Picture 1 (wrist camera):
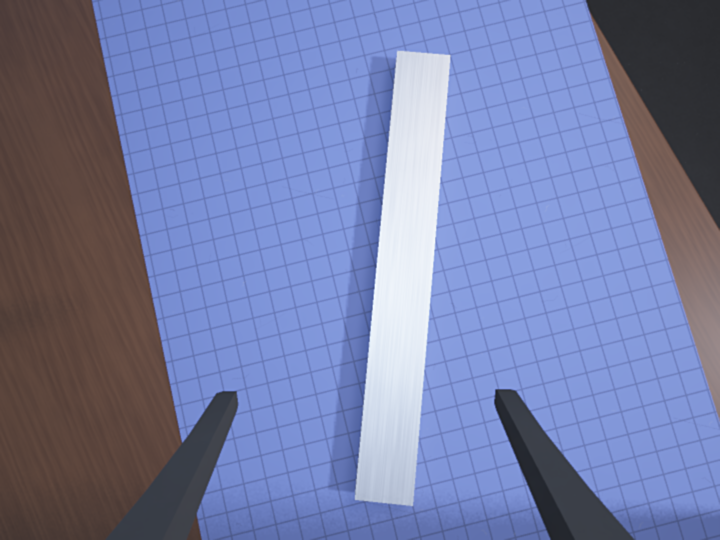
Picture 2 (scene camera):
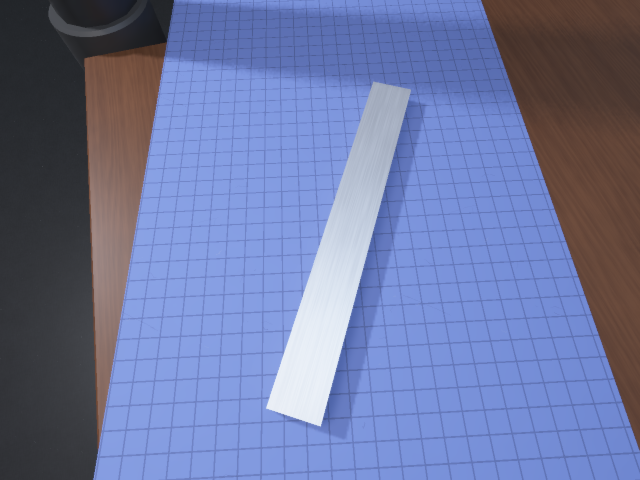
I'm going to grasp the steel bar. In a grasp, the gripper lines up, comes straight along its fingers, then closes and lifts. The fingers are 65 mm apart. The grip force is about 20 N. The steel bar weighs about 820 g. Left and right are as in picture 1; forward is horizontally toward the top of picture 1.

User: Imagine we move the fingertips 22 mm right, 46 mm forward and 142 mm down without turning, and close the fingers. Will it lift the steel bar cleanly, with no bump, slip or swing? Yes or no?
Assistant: Yes

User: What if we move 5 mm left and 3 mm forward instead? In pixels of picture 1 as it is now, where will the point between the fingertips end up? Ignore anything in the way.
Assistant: [344, 383]

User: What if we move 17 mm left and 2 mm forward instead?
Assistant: [297, 390]
